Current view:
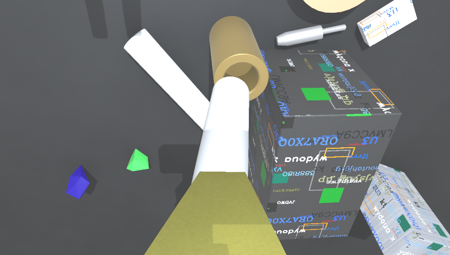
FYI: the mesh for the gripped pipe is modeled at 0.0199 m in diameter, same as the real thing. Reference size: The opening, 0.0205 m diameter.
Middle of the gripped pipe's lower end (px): (230, 93)
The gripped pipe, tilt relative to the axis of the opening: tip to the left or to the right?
Right
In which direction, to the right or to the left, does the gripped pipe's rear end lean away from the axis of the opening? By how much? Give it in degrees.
Left, 8°
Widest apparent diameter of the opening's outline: 35 px
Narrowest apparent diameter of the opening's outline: 31 px
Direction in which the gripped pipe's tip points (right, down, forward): [0.07, -0.54, 0.84]
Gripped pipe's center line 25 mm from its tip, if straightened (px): (235, 120)
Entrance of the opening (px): (241, 79)
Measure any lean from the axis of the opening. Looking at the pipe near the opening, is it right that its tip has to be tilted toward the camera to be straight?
Yes
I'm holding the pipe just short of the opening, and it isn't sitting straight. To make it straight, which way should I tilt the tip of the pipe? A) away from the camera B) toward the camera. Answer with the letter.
B
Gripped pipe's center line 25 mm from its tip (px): (227, 117)
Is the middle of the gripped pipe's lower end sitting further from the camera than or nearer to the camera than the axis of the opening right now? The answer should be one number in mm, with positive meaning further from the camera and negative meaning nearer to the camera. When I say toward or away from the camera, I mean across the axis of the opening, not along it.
-2.3
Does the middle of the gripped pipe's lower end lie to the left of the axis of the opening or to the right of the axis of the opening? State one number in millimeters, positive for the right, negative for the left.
-7.6
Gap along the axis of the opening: 16.1 mm
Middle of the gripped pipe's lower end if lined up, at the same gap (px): (245, 94)
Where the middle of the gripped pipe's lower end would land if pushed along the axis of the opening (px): (228, 79)
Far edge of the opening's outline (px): (244, 94)
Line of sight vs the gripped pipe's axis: 27°
